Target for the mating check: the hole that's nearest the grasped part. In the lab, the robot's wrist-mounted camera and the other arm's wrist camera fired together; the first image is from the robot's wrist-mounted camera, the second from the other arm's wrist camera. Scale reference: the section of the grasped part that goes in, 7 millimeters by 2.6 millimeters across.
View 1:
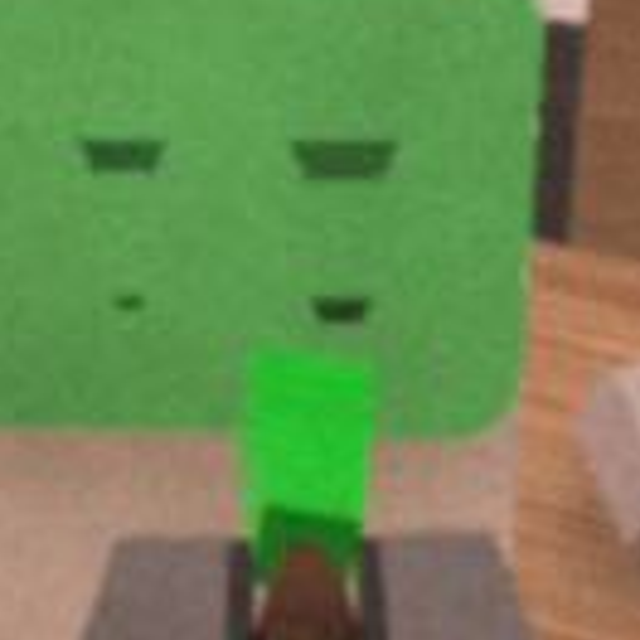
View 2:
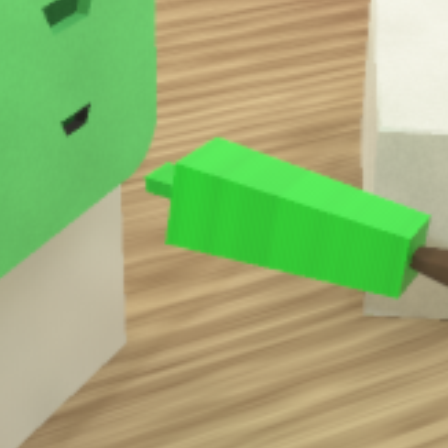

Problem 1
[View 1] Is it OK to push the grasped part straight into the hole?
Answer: Not yet. Swing the grasped part's back end 4.6 degrees left and 2.2 degrees toward the camera, pivoting on its tip. Roll it 10.5 degrees counterclockwise, as seen from its back end. Shift the grasped part 3 mm right and 4 mm toward the camera. Then push it straight in.
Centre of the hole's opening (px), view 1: [340, 310]
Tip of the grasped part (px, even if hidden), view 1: [302, 382]
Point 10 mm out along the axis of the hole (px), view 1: [336, 340]
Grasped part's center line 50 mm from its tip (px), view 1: [306, 620]
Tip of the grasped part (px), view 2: [154, 178]
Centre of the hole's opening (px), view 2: [76, 121]
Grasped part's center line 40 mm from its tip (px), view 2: [430, 261]
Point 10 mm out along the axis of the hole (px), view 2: [136, 138]
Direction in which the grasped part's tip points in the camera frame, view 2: [-0.92, -0.27, 0.27]
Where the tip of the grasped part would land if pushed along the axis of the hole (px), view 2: [63, 150]
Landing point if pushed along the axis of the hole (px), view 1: [311, 334]
